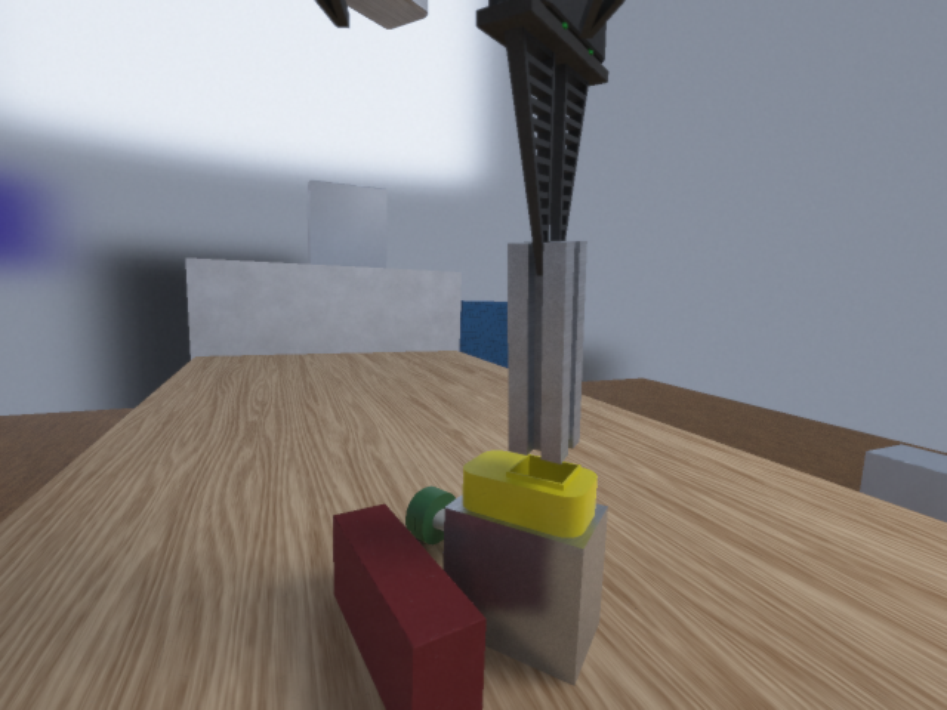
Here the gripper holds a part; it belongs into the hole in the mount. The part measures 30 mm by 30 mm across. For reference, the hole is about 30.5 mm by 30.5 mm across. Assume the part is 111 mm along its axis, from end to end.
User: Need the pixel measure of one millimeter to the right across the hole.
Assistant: 1.8

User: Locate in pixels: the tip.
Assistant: (544, 446)

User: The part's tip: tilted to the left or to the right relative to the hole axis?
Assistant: right

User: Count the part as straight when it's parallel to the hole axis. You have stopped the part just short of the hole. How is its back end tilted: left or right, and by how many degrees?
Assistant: Left, 2°

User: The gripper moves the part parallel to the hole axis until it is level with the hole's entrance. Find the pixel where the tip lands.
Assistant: (543, 469)

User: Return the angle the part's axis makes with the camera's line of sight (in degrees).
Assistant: 63

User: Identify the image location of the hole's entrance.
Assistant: (544, 468)

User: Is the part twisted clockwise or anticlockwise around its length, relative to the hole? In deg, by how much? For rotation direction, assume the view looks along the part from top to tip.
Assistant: 2 degrees clockwise

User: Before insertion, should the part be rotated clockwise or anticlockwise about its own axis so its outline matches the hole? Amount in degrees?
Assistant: 2 degrees anticlockwise

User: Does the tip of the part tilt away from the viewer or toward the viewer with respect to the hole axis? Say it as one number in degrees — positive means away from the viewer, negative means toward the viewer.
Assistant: +8

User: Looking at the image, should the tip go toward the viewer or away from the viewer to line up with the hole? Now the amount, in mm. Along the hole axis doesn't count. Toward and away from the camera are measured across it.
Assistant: Hard to tell from this view: somewhere between 1 mm away and 11 mm away. I'd look again from closer, or from another side.

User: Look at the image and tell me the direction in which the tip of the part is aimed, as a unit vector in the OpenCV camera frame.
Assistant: [0.03, 0.97, 0.26]

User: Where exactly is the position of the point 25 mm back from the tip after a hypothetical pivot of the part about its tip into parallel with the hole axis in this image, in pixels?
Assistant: (547, 402)

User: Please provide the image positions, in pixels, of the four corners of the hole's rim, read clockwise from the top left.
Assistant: (509, 471), (529, 454), (578, 465), (562, 483)

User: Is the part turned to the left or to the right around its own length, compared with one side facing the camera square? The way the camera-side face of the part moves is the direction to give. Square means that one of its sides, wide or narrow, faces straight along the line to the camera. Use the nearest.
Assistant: left
